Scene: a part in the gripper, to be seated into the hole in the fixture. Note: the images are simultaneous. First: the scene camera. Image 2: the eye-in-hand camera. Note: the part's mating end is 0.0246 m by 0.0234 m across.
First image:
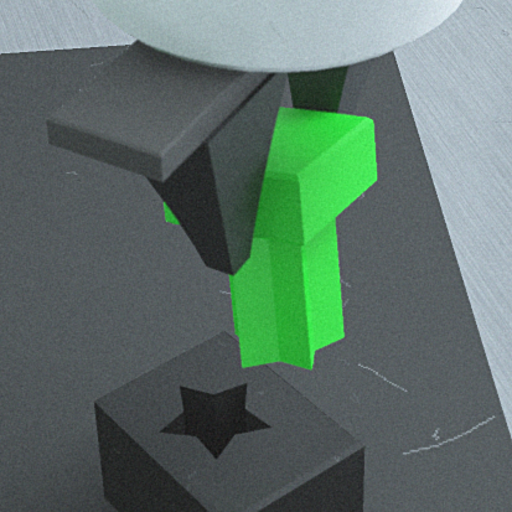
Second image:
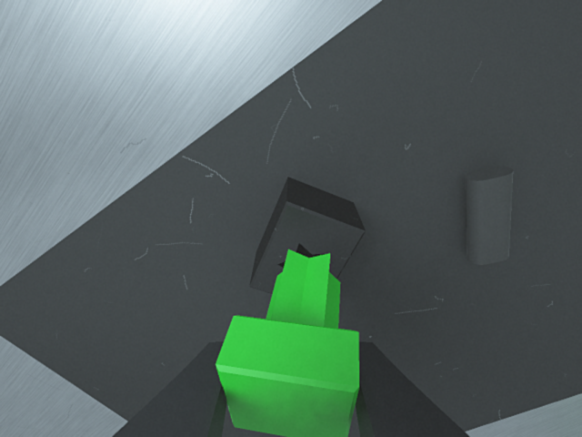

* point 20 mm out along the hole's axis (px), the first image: [211, 353]
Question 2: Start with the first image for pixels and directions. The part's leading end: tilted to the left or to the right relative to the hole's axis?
right
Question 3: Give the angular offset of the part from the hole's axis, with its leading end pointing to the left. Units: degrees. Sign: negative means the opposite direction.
-3
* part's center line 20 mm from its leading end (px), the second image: [301, 315]
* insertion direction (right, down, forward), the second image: [0.01, -0.45, 0.89]
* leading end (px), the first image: [285, 344]
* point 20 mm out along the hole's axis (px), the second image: [307, 293]
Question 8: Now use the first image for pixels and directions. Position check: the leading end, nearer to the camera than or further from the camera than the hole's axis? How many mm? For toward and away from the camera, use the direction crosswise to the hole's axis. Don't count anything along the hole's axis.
nearer, 9.6 mm
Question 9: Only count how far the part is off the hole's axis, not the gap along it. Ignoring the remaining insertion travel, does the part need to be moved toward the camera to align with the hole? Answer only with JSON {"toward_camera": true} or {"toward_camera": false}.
{"toward_camera": false}
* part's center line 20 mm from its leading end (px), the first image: [278, 263]
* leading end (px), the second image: [308, 271]
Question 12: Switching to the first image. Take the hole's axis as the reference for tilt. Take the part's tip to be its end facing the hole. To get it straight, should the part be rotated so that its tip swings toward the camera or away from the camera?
Away from the camera
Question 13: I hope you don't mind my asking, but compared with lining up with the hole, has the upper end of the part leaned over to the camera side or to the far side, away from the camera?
Far side
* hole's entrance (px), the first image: [214, 417]
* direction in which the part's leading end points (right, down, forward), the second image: [0.16, -0.58, 0.80]
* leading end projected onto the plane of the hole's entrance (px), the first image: [287, 444]
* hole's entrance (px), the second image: [305, 266]
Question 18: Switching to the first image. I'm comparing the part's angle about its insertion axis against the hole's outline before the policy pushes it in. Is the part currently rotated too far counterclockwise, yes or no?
Yes.
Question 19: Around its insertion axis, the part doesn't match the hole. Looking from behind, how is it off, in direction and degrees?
Counter-clockwise by 22°
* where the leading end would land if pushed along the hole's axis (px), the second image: [306, 232]
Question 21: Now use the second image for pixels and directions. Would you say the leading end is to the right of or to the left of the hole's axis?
right
